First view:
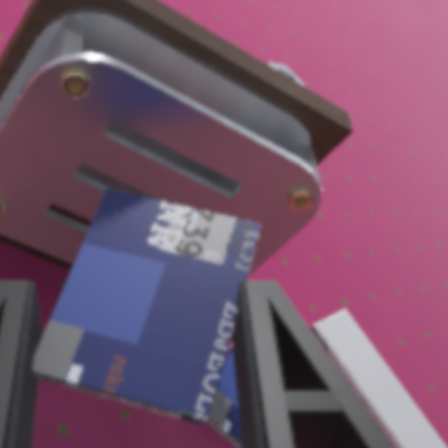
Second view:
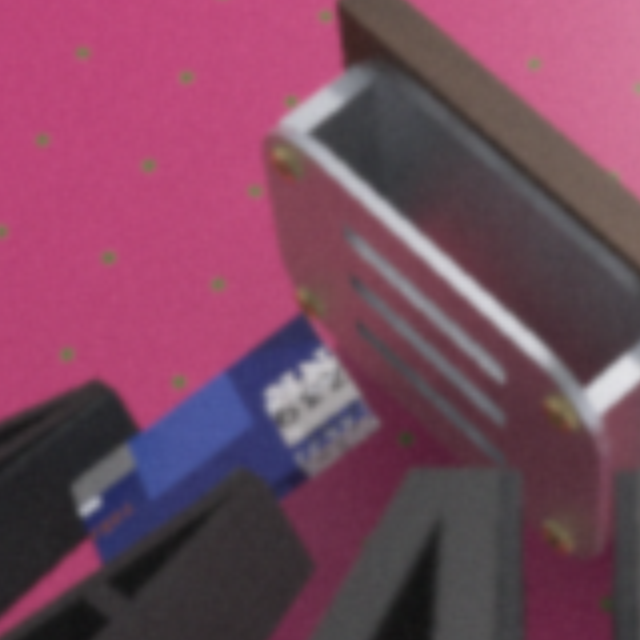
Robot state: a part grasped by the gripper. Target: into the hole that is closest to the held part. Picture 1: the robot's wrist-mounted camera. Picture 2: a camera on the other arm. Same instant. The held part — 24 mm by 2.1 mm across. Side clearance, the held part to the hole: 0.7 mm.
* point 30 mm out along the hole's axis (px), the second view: [208, 474]
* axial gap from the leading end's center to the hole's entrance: 12.0 mm
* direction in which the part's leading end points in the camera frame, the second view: [0.80, -0.61, 0.02]
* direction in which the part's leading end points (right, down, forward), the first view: [0.30, -0.80, 0.53]
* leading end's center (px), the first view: [182, 209]
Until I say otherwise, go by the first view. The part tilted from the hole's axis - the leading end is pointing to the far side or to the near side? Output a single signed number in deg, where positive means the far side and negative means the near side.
-8
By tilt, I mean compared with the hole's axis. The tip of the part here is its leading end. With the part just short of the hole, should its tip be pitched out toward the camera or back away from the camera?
Back away from the camera
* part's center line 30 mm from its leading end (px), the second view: [112, 537]
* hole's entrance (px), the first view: [176, 161]
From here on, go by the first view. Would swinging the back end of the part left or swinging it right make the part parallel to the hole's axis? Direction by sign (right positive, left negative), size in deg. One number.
17
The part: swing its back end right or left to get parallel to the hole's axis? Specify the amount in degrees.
right, 17°
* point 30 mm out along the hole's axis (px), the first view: [180, 305]
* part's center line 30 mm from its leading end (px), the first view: [120, 384]
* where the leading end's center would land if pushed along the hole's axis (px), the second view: [422, 298]
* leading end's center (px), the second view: [339, 366]
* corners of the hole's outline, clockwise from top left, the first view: [114, 119], [245, 185], [232, 198], [102, 134]
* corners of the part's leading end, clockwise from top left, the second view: [302, 310], [312, 322], [379, 426], [368, 412]
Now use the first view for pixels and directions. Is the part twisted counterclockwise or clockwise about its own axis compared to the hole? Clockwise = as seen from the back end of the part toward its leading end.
counterclockwise
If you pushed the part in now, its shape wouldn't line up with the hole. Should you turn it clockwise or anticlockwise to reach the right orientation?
Turn it clockwise.
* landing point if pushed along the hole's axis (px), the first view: [180, 157]
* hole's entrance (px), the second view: [422, 302]
